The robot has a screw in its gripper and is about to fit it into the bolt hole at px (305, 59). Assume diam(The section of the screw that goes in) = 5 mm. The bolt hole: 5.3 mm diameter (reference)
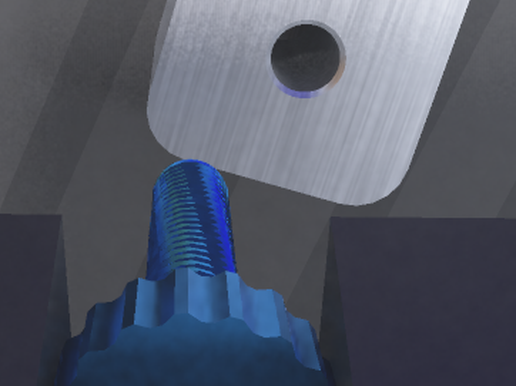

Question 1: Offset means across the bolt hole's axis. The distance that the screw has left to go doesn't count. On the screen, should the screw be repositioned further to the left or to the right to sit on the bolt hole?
It should be repositioned further to the right.

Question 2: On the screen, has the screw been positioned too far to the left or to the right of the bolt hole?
It has been positioned too far to the left.

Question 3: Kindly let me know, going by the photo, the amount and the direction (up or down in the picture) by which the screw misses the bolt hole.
Down, 5.9 mm
